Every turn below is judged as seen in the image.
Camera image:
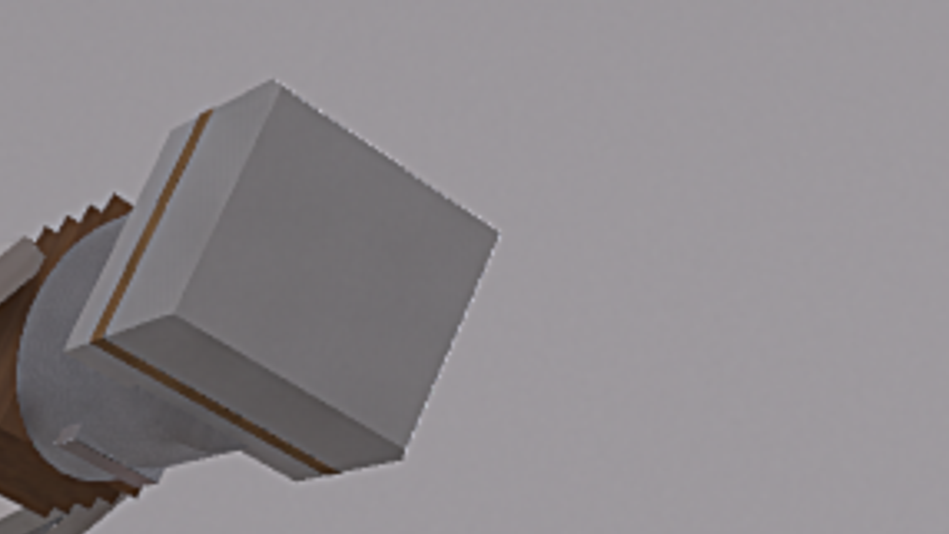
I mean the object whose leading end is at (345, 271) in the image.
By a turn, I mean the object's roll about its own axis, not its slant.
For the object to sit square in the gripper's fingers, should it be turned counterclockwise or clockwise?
Clockwise
